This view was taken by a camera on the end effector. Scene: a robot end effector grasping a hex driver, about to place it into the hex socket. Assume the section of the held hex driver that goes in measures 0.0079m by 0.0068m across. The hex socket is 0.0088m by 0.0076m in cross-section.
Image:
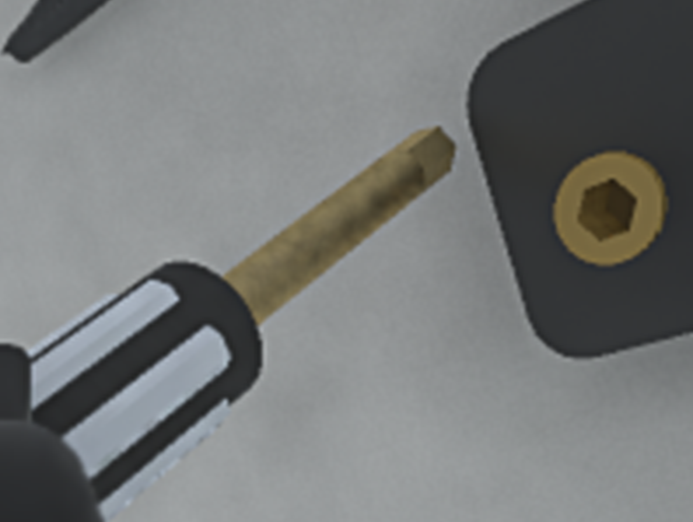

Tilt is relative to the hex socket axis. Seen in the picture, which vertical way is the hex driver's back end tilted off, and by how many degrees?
Down, 13°
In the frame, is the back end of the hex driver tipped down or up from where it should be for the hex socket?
down
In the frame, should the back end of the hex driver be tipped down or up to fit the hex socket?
up
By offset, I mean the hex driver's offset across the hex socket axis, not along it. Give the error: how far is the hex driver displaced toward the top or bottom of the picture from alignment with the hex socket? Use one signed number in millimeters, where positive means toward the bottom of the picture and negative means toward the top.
-16.1 mm
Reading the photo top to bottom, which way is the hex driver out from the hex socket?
Toward the top
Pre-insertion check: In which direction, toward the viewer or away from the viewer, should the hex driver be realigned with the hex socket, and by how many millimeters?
Toward the viewer, 20.6 mm
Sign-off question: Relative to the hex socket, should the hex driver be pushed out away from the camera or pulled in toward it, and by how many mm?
In toward the camera, 20.6 mm
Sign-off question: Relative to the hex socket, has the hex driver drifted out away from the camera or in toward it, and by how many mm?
Out away from the camera, 20.6 mm
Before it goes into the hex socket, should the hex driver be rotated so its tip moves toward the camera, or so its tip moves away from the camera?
It should be rotated so its tip moves away from the camera.
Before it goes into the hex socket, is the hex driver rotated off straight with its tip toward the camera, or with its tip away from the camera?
It's rotated with its tip toward the camera.
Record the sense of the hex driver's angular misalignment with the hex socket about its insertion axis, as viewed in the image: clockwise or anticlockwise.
clockwise
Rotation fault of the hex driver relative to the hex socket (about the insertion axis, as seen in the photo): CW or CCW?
CW
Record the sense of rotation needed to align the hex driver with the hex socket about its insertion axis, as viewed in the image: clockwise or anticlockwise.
anticlockwise
